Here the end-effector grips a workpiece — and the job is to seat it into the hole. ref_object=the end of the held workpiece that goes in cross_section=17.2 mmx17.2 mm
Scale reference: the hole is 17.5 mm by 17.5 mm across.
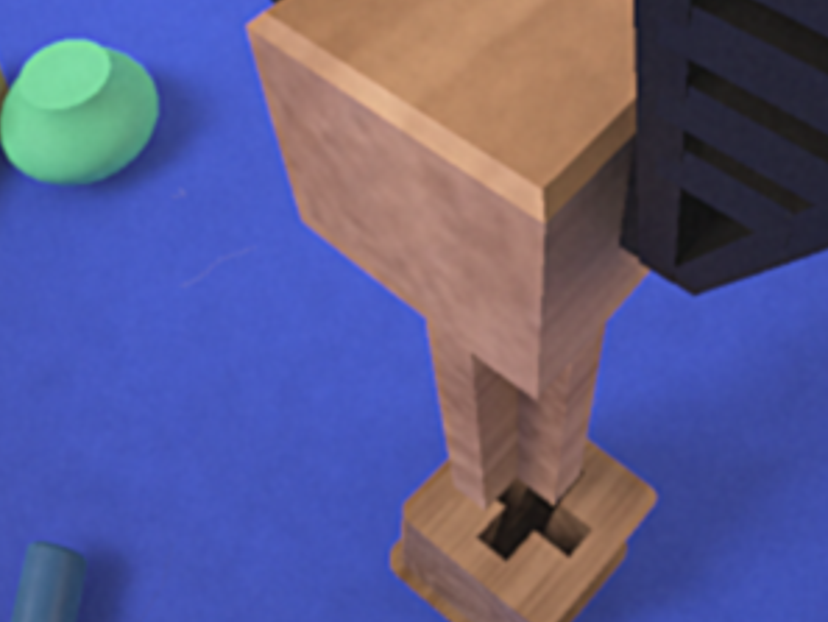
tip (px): (513, 450)
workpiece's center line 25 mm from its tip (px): (513, 362)
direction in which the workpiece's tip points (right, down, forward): [0.01, 0.67, 0.74]
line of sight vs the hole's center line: 19 degrees
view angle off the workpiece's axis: 22 degrees
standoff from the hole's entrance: 11.5 mm
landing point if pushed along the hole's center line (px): (504, 479)
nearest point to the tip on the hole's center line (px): (543, 478)
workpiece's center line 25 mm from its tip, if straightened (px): (540, 365)

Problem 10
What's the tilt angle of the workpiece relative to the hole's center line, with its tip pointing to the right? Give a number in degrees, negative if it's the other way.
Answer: 6

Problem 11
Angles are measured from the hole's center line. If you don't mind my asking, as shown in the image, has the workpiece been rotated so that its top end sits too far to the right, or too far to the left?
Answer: Its top end sits 6° too far to the left.

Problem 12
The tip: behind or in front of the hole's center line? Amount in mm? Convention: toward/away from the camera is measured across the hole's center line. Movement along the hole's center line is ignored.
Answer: behind, 2.3 mm
